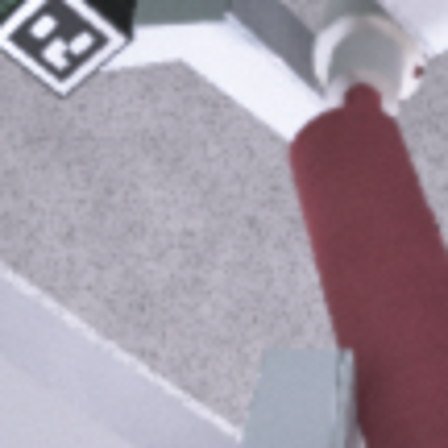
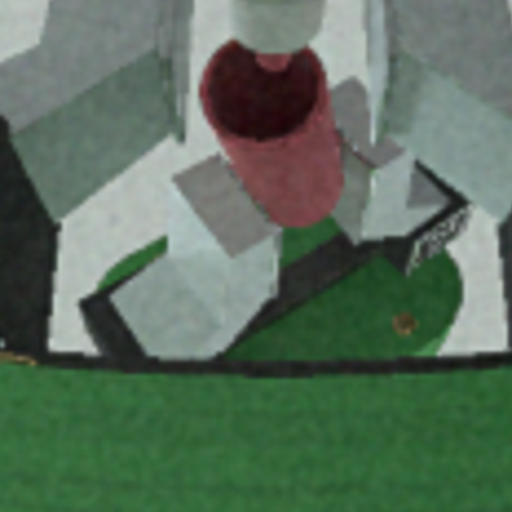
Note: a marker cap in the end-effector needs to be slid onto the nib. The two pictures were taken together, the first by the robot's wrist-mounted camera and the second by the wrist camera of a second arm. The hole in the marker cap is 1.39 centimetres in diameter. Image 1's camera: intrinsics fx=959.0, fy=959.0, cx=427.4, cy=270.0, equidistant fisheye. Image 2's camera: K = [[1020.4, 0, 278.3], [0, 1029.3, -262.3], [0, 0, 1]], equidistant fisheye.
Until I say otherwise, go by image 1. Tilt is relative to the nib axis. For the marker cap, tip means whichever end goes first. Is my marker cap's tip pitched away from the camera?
No.
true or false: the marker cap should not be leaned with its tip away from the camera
false
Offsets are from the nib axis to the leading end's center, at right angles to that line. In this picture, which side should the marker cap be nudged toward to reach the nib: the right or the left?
It should be nudged toward the right.
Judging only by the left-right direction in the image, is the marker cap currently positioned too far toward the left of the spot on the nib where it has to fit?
Yes
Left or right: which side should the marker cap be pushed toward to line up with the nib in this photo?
right
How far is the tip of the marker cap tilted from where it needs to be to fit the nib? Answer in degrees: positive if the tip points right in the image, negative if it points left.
-18°
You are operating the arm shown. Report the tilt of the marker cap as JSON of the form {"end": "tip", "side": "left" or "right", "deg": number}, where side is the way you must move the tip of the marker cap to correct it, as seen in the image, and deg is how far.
{"end": "tip", "side": "right", "deg": 18}
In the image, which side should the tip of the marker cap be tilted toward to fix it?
Right
